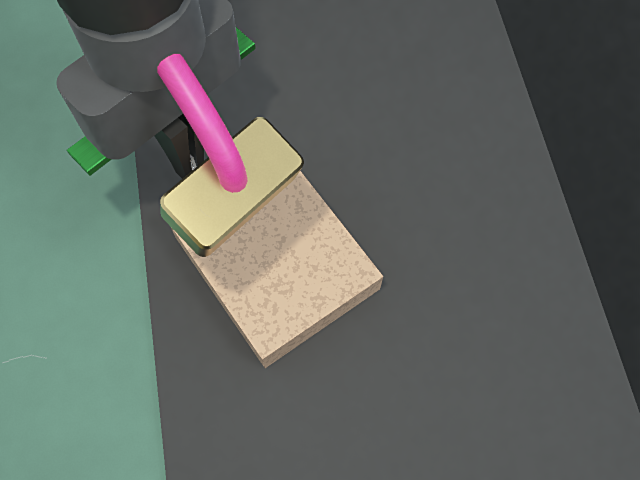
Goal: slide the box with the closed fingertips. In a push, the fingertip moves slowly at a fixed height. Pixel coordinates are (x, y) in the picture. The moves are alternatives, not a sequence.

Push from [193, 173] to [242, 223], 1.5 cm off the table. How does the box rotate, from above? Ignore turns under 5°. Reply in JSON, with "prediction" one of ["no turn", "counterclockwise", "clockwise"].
{"prediction": "no turn"}

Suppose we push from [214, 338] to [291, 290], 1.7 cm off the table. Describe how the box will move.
It slides, and turns counterclockwise by about 25° (seen from above).

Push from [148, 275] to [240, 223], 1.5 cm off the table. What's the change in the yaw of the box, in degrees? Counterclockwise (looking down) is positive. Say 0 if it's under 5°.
-24

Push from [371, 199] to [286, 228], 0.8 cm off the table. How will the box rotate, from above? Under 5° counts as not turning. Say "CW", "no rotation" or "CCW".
CCW

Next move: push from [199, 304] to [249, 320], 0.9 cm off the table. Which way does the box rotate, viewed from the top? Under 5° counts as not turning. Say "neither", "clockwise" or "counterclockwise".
counterclockwise

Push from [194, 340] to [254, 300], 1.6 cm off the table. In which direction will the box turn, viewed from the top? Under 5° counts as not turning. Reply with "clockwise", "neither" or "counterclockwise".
counterclockwise
